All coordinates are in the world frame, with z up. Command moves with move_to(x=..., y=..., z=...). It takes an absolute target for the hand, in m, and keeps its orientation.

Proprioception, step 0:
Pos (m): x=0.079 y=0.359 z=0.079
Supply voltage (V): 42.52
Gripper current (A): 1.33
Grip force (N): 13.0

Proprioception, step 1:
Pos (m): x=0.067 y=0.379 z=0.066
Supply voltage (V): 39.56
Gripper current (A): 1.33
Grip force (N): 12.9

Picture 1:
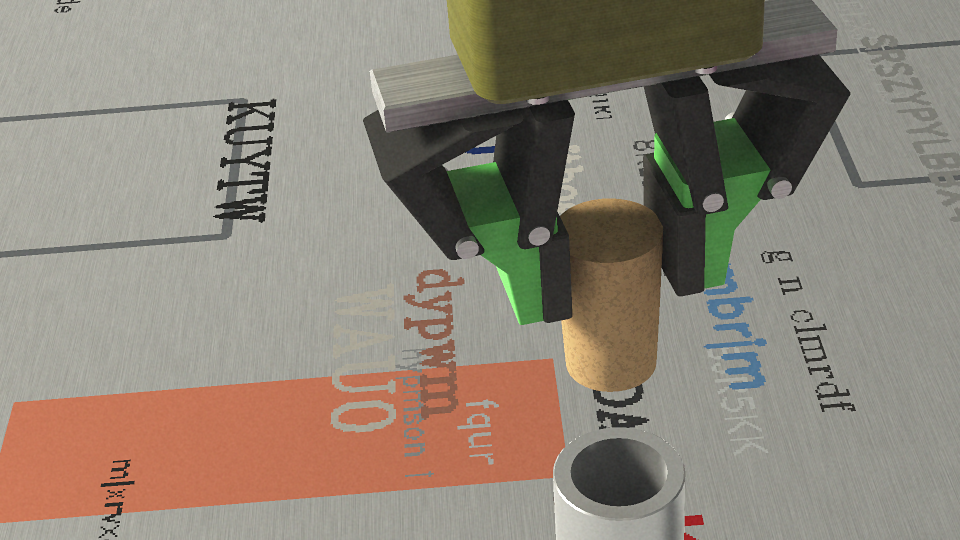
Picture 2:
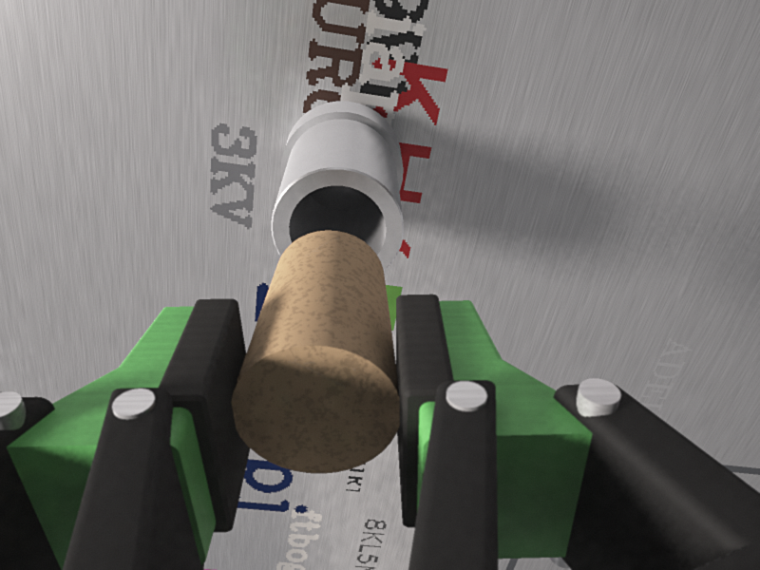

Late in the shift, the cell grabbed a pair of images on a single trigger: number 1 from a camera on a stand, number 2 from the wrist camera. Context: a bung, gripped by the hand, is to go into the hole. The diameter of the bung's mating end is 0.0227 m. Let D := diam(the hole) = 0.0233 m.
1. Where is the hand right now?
x=0.067 y=0.379 z=0.066

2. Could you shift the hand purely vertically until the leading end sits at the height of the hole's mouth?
move_to(x=0.067, y=0.379, z=0.035)

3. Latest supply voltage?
39.56 V
